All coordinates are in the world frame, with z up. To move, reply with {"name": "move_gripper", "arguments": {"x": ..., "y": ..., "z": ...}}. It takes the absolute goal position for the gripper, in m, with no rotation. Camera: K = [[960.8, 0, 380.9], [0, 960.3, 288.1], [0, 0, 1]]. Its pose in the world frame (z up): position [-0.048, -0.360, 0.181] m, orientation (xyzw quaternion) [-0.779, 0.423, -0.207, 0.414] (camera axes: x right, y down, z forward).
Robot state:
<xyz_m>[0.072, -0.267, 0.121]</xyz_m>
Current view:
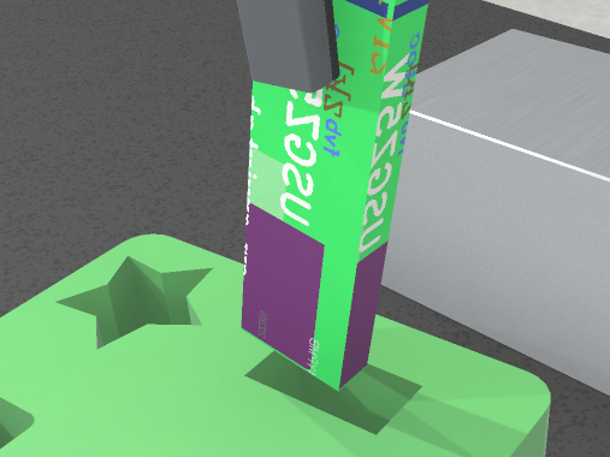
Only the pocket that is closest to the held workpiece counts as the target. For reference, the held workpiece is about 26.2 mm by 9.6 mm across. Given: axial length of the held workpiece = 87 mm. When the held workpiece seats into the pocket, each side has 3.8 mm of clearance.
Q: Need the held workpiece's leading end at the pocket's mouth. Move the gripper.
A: {"name": "move_gripper", "arguments": {"x": 0.073, "y": -0.274, "z": 0.115}}
